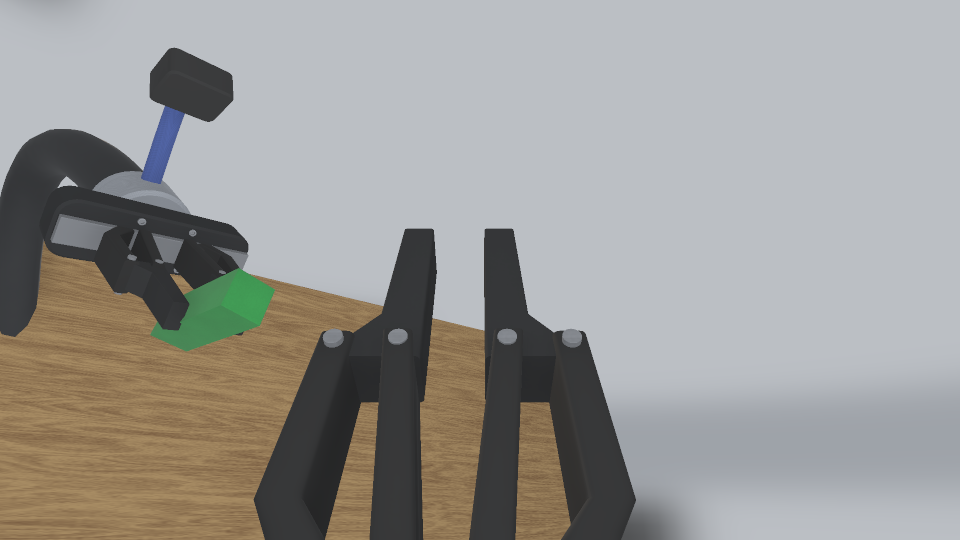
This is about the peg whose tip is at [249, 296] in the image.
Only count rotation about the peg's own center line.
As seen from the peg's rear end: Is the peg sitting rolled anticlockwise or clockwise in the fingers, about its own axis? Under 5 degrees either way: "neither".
Anticlockwise
